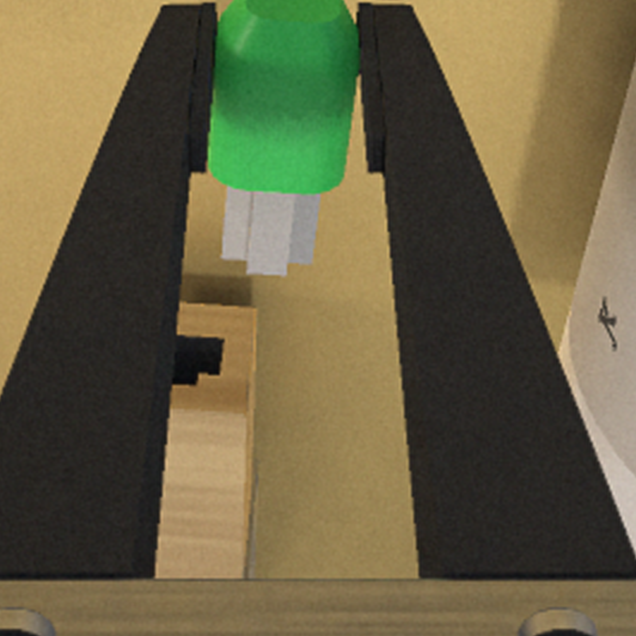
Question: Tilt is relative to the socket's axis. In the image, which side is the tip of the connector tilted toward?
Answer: Left

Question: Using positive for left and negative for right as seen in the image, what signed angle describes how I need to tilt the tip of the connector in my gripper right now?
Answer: -3°

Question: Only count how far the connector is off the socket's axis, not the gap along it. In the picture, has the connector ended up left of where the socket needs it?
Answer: No

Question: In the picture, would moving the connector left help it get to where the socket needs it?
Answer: Yes

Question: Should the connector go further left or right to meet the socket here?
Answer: left

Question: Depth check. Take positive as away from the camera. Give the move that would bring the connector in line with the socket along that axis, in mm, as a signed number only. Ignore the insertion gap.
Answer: +18

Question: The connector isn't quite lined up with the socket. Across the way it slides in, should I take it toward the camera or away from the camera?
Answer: away
